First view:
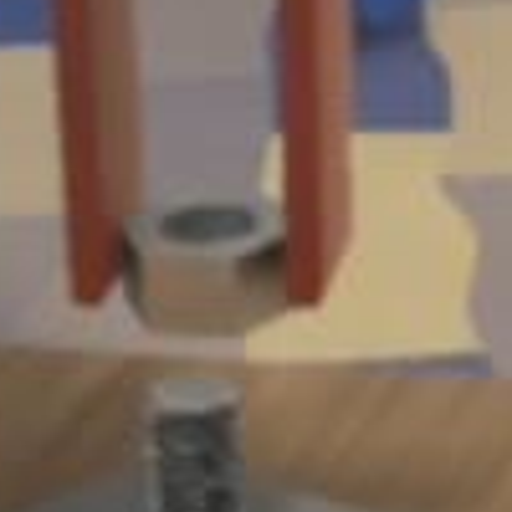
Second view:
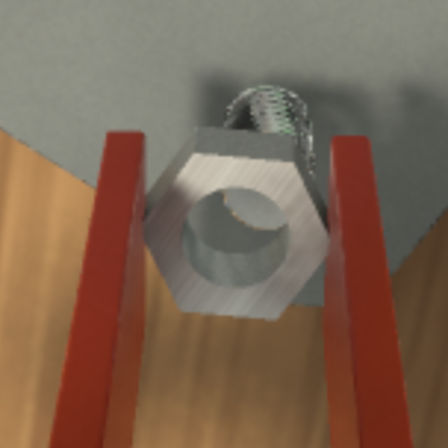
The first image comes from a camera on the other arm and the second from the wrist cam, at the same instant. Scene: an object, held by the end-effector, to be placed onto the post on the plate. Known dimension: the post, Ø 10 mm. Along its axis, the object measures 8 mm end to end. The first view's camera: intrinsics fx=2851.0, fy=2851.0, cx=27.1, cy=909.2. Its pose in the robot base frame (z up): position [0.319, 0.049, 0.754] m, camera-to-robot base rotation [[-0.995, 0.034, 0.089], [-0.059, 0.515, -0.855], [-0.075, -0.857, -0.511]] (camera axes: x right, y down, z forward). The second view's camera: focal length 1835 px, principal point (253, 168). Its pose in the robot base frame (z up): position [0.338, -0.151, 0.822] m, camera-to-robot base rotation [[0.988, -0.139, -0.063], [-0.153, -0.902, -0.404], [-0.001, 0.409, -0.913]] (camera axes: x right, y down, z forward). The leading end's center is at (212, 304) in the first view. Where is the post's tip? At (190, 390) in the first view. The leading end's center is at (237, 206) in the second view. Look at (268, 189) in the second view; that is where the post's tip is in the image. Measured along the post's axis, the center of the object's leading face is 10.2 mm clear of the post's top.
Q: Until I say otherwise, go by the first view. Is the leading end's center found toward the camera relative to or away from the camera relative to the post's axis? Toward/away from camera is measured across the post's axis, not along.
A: toward
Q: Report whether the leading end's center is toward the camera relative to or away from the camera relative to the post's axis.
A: toward
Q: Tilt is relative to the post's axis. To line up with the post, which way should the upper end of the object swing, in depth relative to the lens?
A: Away from the lens
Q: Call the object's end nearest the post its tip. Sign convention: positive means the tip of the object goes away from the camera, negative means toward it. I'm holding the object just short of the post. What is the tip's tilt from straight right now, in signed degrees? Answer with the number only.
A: 5
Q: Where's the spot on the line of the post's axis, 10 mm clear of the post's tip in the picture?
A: (186, 296)
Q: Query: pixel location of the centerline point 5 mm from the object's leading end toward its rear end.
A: (210, 257)
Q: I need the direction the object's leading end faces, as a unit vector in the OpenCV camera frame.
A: [0.09, 0.81, 0.58]
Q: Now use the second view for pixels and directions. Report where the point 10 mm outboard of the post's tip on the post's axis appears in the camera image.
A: (269, 231)
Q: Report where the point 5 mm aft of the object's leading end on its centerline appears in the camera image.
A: (236, 224)
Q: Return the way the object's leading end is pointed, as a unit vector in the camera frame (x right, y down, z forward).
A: [0.01, -0.33, 0.94]
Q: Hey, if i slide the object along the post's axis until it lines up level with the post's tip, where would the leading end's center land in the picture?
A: (238, 164)
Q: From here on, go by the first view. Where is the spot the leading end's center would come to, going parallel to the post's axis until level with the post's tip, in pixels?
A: (216, 401)
